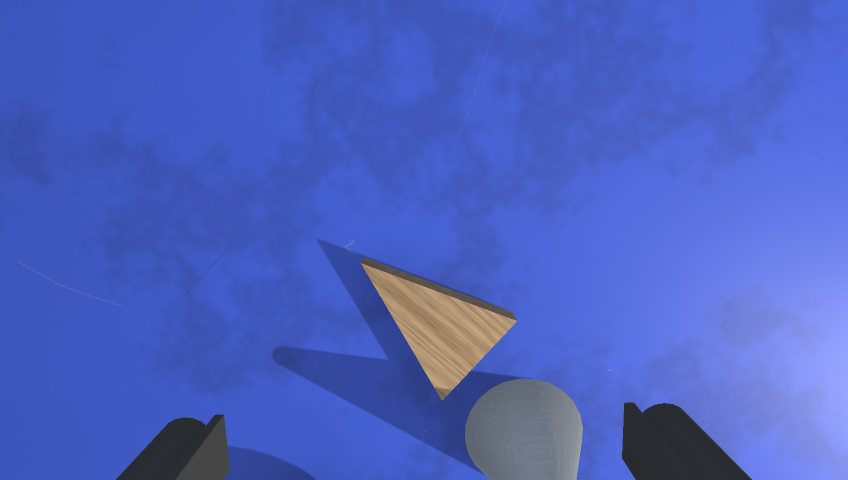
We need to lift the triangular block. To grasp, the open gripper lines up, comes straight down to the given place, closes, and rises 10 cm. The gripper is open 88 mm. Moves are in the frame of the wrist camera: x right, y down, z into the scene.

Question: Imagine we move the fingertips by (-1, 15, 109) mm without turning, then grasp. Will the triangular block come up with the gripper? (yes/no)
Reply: no
